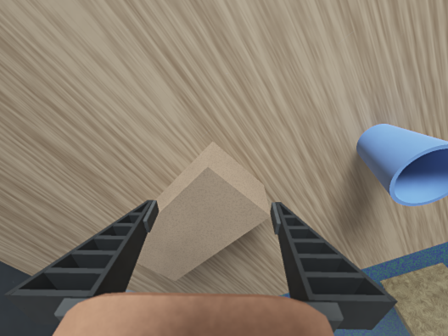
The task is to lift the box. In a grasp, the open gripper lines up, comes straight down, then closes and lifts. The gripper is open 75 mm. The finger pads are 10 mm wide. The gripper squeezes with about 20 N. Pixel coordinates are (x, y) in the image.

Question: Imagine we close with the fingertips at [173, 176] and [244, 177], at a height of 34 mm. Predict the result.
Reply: It slips out as the fingers close.
